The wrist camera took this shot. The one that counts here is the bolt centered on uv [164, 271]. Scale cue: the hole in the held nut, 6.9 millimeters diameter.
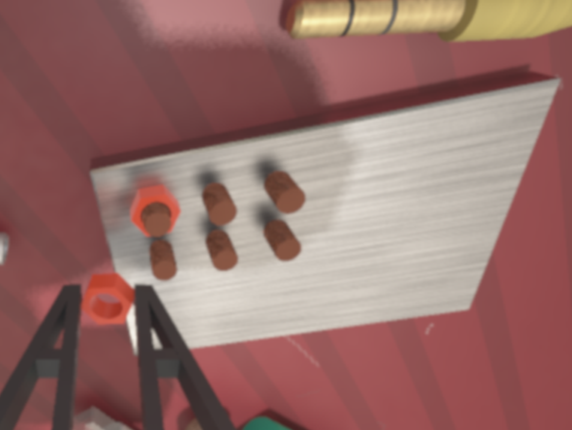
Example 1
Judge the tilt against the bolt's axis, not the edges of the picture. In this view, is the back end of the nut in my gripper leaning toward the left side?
Yes
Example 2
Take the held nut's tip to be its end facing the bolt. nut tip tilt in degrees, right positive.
10
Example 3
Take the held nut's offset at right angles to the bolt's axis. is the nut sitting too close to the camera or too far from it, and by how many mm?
too close to the camera, 2.0 mm
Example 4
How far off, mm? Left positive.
12.4 mm
